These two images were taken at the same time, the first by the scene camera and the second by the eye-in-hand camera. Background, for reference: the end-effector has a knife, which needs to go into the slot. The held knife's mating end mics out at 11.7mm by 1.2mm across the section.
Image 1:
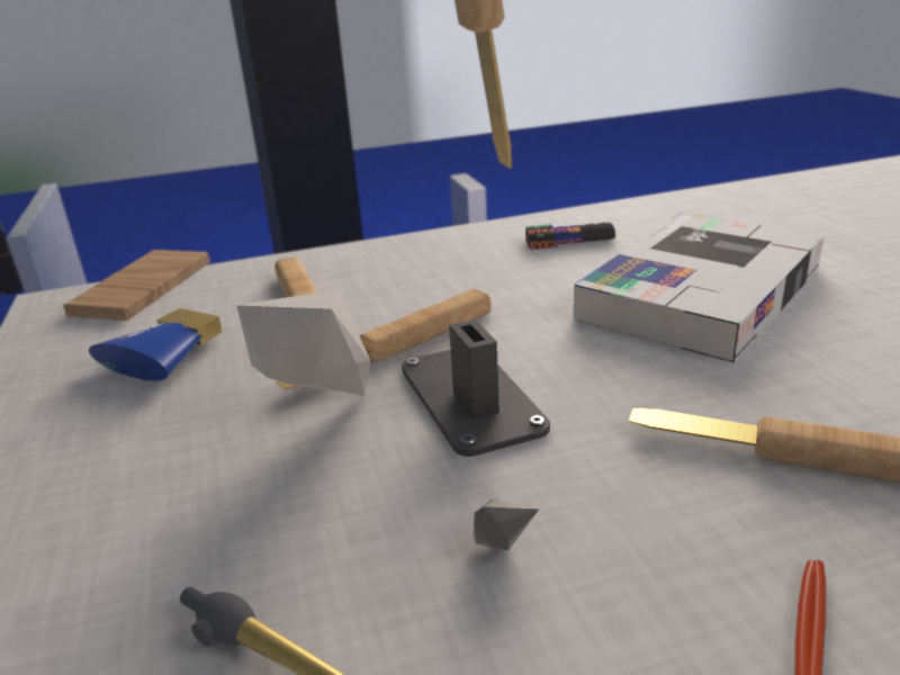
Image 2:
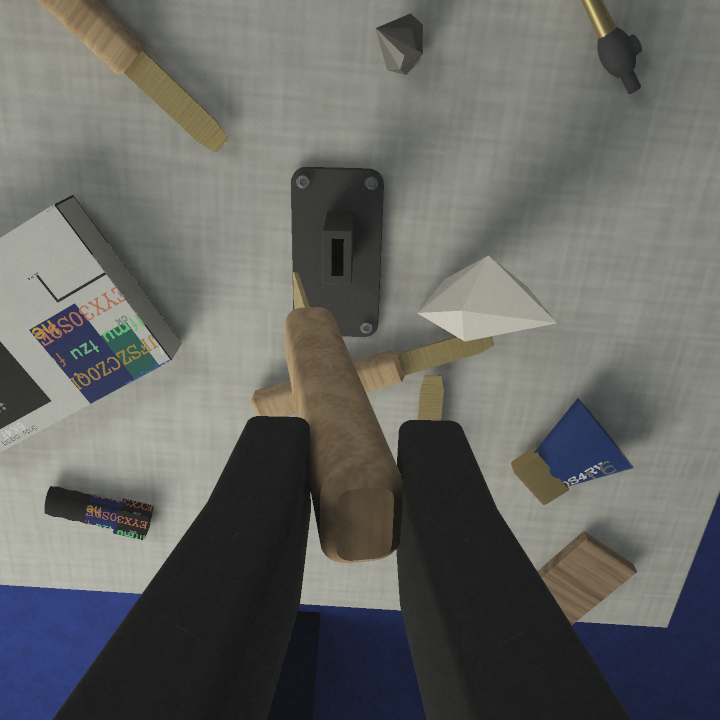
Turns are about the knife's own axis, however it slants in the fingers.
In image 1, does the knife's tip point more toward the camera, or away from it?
away

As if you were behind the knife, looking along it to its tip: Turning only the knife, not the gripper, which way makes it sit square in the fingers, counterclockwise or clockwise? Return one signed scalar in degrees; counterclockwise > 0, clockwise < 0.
0
